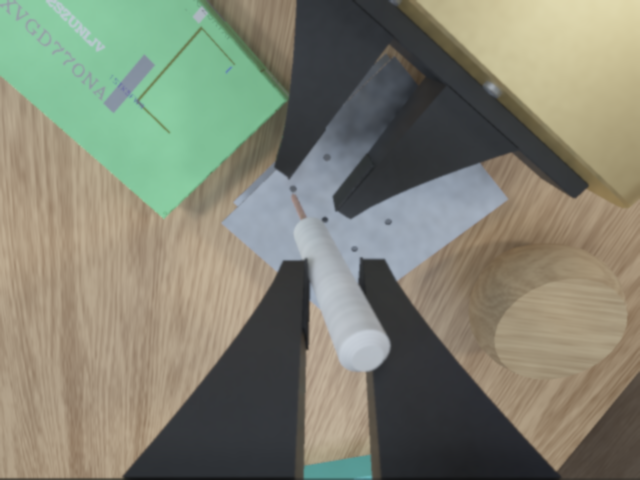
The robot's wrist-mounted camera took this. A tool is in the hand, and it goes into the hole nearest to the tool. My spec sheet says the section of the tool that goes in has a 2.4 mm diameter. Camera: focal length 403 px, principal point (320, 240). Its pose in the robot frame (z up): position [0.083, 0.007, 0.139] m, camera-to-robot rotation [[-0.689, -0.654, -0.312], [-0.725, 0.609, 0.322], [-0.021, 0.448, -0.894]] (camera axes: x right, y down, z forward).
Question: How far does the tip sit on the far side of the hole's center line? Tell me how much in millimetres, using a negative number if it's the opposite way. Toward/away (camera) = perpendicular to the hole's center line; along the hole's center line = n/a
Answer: 1.0

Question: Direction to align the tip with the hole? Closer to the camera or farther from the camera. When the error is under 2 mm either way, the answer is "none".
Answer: none

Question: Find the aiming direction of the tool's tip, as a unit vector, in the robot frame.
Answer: [0.16, 0.17, -0.97]

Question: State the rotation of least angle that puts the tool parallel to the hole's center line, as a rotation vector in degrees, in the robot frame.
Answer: [-10, 9, 0]

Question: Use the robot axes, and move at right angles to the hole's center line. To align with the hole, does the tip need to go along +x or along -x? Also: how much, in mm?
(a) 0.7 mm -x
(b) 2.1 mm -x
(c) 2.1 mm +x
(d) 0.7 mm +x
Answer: d

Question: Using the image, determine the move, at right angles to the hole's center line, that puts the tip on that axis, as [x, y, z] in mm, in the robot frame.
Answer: [0.7, -0.7, 0.0]

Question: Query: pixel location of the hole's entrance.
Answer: (293, 188)

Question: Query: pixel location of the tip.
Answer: (292, 194)

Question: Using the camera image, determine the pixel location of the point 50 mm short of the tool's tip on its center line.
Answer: (320, 254)

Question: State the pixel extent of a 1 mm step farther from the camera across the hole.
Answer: 2.4

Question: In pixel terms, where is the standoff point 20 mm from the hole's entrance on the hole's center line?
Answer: (288, 208)

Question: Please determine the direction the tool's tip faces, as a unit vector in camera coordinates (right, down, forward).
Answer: [-0.21, -0.44, 0.87]

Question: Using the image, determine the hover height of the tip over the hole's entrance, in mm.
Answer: 3.0 mm

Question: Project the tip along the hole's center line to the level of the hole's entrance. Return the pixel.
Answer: (293, 191)
